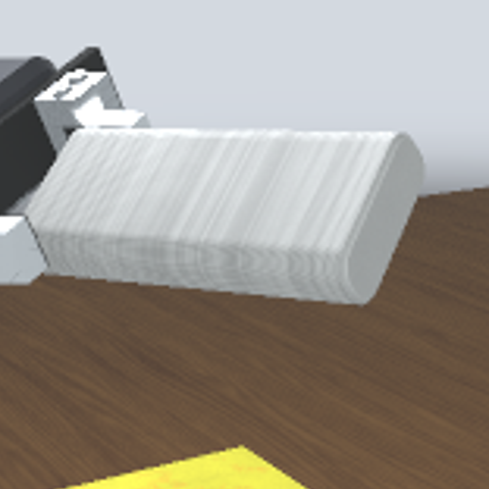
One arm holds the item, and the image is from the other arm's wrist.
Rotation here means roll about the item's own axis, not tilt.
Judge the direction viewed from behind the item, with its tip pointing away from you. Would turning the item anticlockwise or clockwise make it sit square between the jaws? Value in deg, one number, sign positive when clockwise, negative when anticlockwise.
-18.8
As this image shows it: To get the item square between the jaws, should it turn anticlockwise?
No
